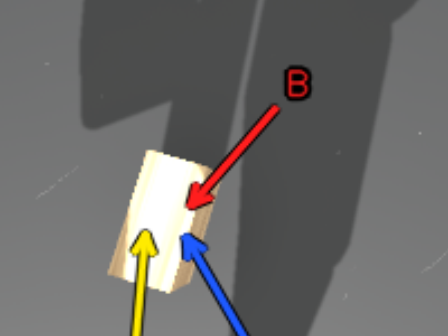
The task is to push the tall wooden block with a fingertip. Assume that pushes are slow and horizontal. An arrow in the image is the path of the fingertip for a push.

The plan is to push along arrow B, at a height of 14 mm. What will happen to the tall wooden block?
It slides along with almost no turn.
